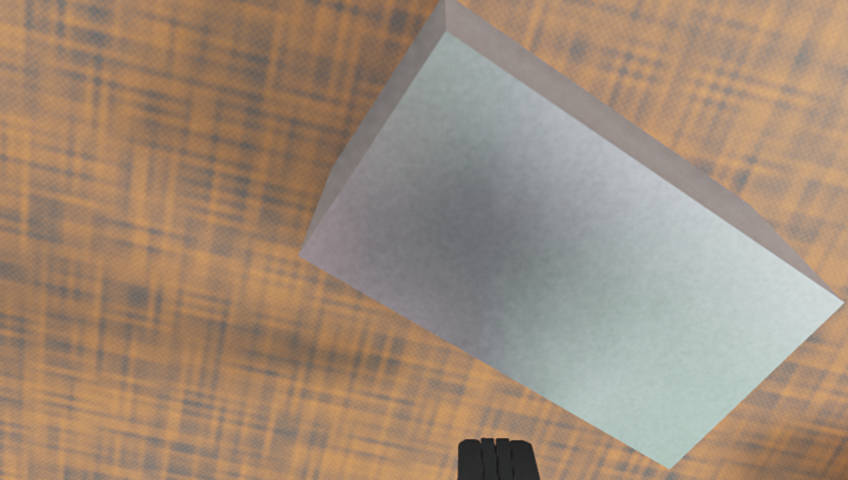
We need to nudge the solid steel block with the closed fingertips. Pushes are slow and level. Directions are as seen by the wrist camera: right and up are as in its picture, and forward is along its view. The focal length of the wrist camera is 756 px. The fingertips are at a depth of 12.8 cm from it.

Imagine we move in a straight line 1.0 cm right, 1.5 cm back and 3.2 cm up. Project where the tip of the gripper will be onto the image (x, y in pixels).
(573, 265)

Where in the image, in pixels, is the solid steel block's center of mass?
(555, 226)

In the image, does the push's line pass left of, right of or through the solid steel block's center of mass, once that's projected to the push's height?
Right of it

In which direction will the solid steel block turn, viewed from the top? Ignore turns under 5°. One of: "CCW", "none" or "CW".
CCW

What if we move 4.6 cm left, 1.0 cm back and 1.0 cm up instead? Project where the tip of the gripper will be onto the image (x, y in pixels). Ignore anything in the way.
(206, 408)
